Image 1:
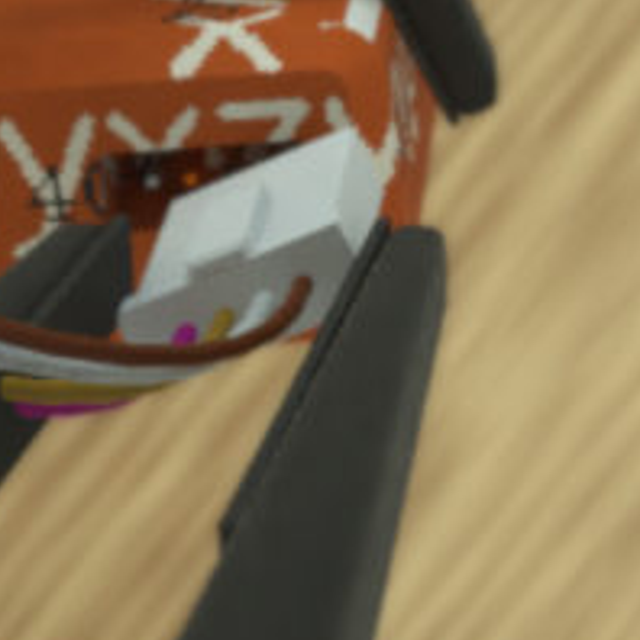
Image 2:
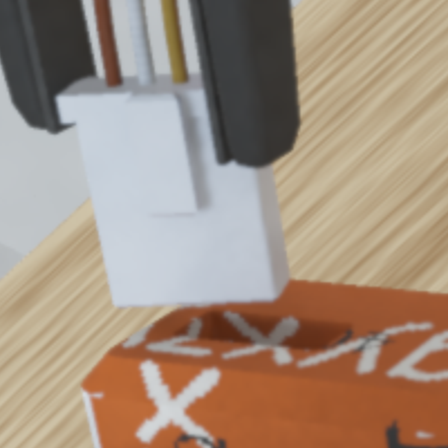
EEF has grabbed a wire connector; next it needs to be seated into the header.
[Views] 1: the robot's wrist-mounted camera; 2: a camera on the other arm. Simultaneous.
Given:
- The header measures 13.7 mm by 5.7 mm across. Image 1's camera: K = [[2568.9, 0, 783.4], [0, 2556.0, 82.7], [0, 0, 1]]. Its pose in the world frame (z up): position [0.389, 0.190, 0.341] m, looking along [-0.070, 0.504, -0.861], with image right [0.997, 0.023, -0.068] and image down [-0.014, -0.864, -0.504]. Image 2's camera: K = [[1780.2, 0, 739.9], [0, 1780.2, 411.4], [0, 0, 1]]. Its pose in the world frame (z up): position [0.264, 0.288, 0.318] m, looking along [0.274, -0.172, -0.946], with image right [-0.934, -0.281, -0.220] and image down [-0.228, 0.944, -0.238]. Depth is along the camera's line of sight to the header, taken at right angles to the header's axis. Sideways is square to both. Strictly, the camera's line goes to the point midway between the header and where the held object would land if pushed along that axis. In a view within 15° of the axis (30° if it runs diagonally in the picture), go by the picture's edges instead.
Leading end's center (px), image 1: (277,195)
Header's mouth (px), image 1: (206,186)
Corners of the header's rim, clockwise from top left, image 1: (94,154), (306,139), (316,219), (106,234)
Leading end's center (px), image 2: (203,294)
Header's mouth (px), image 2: (263,329)
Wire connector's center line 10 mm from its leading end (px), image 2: (181,172)
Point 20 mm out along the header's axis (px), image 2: (220,80)
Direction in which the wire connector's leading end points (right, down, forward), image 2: [0.05, 0.91, 0.42]
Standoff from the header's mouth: 2.6 mm
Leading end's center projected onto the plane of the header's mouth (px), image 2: (209,324)
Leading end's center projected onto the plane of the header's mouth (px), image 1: (282,179)

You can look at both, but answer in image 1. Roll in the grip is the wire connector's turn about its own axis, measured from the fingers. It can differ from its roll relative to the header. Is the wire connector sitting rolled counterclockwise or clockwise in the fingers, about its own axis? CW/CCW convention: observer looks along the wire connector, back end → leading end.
Counterclockwise

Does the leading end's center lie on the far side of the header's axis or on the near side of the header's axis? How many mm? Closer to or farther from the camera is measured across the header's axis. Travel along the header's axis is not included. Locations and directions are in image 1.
2.0 mm to the near side

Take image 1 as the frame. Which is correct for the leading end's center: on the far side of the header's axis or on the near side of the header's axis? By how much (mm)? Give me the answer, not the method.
2.0 mm to the near side

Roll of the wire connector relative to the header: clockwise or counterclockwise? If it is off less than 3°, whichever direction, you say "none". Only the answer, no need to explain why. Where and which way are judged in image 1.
Counterclockwise

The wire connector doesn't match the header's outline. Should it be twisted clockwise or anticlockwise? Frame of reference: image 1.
clockwise
